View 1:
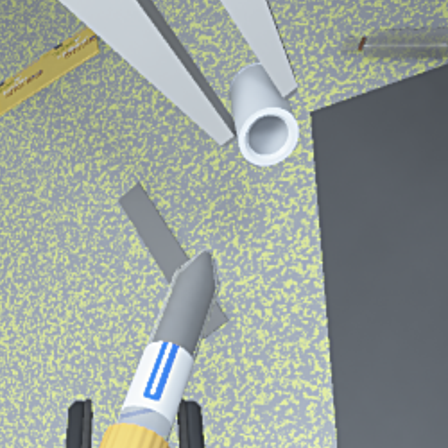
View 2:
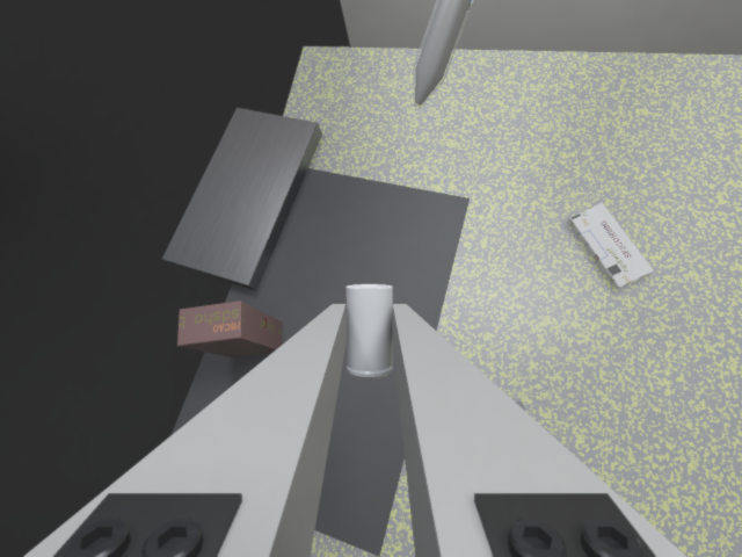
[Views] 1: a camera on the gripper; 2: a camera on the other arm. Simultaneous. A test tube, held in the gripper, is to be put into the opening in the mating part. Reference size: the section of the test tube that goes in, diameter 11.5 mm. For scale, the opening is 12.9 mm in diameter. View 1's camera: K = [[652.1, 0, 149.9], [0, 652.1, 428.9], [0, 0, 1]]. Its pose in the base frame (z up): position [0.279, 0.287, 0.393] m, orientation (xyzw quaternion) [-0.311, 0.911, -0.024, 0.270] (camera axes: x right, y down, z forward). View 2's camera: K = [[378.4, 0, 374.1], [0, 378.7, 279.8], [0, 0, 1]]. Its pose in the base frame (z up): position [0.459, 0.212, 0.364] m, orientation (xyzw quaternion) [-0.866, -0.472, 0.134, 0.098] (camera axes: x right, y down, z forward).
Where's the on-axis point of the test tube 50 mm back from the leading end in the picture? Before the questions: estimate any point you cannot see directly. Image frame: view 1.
(148, 414)

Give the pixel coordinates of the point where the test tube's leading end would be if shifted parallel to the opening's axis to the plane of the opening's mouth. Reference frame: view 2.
(415, 291)

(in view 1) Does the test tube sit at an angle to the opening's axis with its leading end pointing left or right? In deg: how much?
Right, 20°

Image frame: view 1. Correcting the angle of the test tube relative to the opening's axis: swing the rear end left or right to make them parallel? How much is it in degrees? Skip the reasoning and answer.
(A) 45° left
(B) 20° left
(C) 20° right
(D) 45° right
C

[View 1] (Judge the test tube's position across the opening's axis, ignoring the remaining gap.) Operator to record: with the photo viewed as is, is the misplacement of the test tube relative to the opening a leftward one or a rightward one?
Leftward

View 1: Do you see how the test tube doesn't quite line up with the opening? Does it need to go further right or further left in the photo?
It needs to go further right.

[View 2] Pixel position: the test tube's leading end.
(417, 105)

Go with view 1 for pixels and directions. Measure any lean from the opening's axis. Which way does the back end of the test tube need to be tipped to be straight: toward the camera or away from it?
The back end needs to be tipped toward the camera.

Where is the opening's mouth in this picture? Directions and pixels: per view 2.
(369, 286)

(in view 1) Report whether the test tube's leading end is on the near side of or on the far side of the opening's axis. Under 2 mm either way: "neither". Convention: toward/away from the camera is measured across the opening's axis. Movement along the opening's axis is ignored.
Near side

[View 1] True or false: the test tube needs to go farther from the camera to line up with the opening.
True

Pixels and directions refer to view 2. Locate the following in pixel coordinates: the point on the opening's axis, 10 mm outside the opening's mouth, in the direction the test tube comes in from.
(369, 262)

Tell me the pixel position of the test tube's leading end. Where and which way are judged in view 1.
(207, 252)

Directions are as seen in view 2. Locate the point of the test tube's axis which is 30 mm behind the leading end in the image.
(449, 15)

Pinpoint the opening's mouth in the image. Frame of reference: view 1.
(268, 137)

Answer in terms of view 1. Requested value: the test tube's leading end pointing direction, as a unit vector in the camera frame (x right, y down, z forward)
[0.30, -0.82, 0.48]

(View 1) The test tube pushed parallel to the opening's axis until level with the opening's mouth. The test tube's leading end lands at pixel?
(192, 130)

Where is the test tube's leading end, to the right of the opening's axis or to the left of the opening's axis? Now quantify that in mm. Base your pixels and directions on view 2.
Right, 17.8 mm

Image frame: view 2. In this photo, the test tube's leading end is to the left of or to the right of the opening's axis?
Right

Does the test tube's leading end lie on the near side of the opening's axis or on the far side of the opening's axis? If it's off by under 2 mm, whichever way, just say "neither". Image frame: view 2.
Near side

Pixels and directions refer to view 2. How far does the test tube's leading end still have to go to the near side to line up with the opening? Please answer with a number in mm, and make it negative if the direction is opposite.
-16.8
